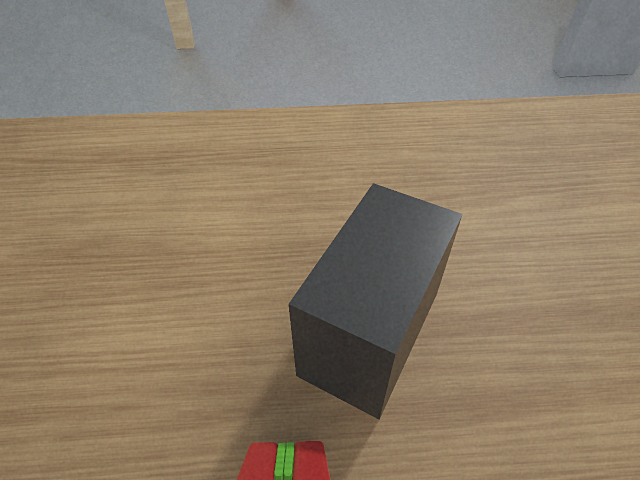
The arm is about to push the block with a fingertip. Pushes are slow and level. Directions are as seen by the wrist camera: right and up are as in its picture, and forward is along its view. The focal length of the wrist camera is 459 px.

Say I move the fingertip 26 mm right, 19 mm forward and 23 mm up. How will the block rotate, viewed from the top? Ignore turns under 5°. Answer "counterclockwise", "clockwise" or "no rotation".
counterclockwise

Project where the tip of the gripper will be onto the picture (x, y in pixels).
[367, 372]

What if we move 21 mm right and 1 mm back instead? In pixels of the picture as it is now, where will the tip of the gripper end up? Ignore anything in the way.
[357, 471]
